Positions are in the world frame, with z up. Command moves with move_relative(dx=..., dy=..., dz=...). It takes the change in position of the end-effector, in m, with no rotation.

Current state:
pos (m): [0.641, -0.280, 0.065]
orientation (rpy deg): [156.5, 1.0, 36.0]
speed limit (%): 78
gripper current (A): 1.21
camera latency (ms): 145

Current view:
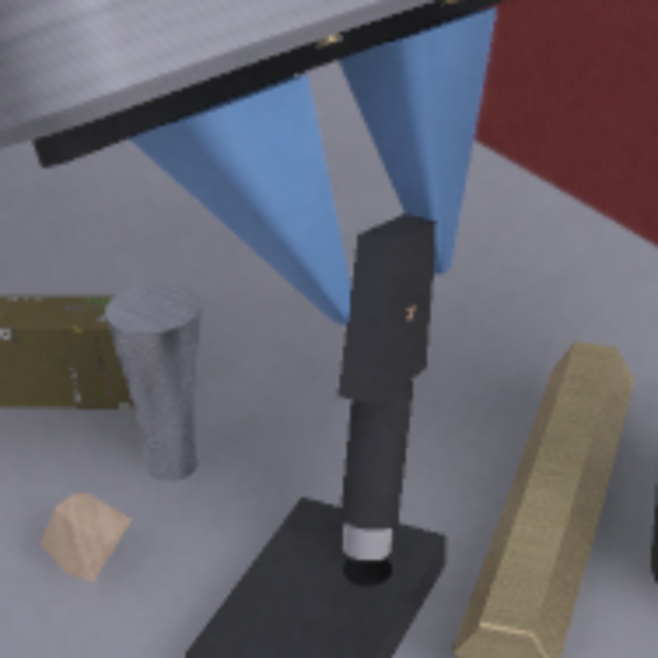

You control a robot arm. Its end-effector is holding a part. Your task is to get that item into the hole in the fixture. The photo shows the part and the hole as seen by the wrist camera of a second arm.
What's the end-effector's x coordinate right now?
0.641
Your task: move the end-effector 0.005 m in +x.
move_relative(dx=0.005, dy=0.000, dz=0.000)
